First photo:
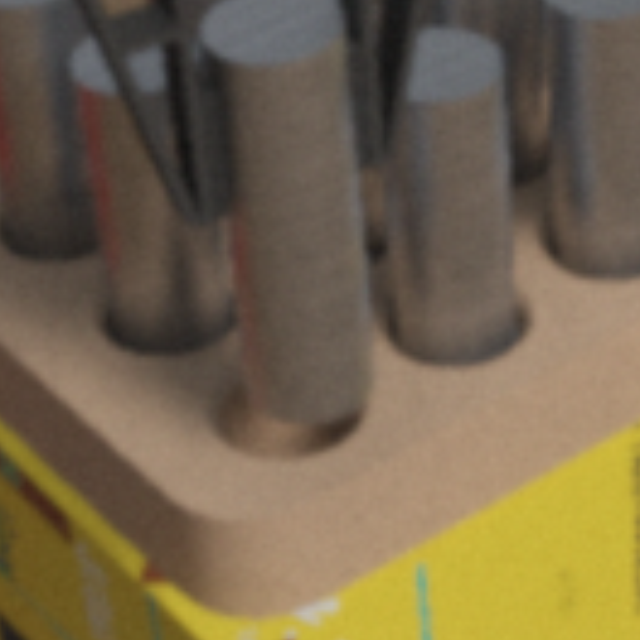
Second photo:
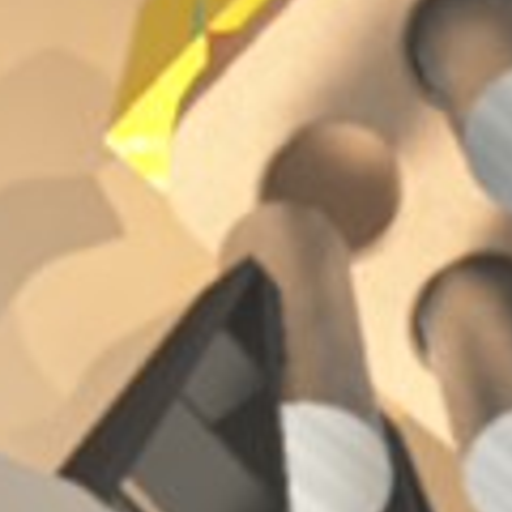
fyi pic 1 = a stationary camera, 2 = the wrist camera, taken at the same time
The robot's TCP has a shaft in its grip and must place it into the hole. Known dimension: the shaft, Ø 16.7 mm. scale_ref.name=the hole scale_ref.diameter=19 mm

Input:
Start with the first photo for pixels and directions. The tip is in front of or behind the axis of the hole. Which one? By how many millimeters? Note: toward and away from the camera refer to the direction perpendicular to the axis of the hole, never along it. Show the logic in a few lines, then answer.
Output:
The first photo: tip at [310, 381], hole at [287, 406]
The second photo: tip at [283, 263], hole at [333, 193]
Let g be the gap along the axis, d the offset away from the first photo's camera, and s the offset to the right in the first photo
s ≈ 3.3 mm
In the first photo it looks 2.8 mm out along the axis: 0.76 g + 0.65 d = 2.8
In the second photo it looks -8.0 mm across the axis (right is positive): 1.0 d + 0.09 s = -8.0
Solving: g = 10.8 mm, d = -8.3 mm
So: 8.3 mm in front
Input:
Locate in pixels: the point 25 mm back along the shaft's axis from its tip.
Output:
[293, 226]
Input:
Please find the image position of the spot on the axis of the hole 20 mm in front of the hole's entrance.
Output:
[274, 288]
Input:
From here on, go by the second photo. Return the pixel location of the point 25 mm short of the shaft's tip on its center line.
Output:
[290, 347]
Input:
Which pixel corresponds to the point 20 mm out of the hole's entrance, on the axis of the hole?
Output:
[344, 249]
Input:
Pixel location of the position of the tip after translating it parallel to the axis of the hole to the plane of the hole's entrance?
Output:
[280, 232]
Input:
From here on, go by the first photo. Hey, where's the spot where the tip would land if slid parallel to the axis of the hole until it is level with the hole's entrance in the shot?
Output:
[317, 445]
